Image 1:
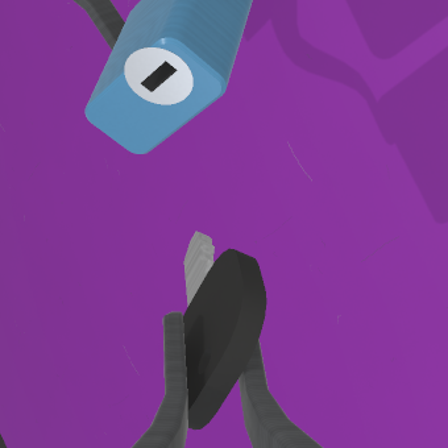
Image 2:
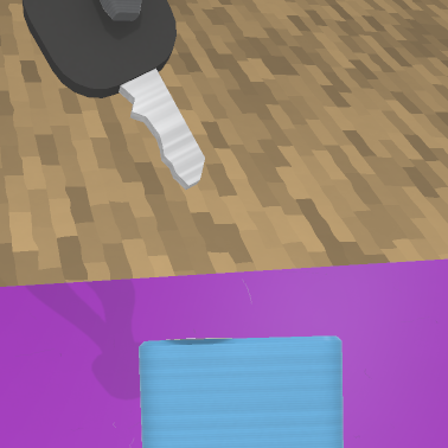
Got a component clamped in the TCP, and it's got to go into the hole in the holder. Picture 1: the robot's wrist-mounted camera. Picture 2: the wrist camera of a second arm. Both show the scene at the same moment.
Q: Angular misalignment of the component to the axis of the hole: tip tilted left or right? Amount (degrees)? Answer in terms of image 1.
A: 8° left
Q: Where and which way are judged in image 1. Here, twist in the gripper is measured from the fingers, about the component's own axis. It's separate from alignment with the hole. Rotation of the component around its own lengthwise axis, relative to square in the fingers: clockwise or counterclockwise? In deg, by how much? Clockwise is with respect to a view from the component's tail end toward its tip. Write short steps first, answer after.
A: Across its tip, its midline runs from [193, 236] to [205, 241]
Square in the fingers, that would run from [192, 239] to [206, 238]
So it's rolled about 27° clockwise
=> 27° clockwise
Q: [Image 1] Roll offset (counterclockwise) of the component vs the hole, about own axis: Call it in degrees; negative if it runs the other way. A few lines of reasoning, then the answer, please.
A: Across its tip, its midline runs from [193, 236] to [205, 241]
Matched to the hole, that would run from [194, 234] to [204, 243]
So it's rolled about 15° counterclockwise
=> 15
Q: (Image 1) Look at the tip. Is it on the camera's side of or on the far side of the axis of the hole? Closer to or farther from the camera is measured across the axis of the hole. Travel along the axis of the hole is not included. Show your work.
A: Image 1: tip at [199, 238], hole at [158, 76]
Image 2: tip at [192, 184], hole at [198, 340]
Let g be the gap along the axis, d the offset away from image 1's camera, and s the offset to the right in image 1
s ≈ 17.4 mm
In image 1 it looks 24.7 mm out along the axis: 0.66 g + 0.75 d - 0.06 s = 24.7
In image 2 it looks 28.7 mm out along the axis: 1.0 g - 0.02 d - 0.04 s = 28.7
Solving: g = 29.6 mm, d = 8.3 mm
=> far side
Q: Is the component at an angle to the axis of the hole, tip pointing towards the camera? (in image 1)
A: no
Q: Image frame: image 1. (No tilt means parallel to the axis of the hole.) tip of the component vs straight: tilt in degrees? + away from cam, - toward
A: +28°
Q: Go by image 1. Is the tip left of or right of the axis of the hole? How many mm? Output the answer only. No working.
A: 17.4 mm right
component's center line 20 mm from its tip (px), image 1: [206, 292]
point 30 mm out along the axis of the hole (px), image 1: [117, 182]
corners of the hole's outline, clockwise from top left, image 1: [140, 83], [165, 60], [177, 70], [151, 92]
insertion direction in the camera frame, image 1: [0.21, -0.75, 0.62]
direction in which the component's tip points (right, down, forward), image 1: [-0.06, -0.44, 0.90]
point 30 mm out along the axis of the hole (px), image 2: [193, 150]
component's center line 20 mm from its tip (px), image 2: [137, 85]
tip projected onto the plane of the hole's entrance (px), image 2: [197, 345]
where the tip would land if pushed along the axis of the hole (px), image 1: [229, 132]
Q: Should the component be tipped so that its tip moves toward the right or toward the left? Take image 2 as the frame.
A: Its tip should move toward the left.
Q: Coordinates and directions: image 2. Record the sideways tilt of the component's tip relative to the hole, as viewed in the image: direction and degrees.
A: Right, 28°
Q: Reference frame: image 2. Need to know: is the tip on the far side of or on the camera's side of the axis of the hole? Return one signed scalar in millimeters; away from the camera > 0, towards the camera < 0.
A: 19.2
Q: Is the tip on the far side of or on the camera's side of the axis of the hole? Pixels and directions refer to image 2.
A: far side
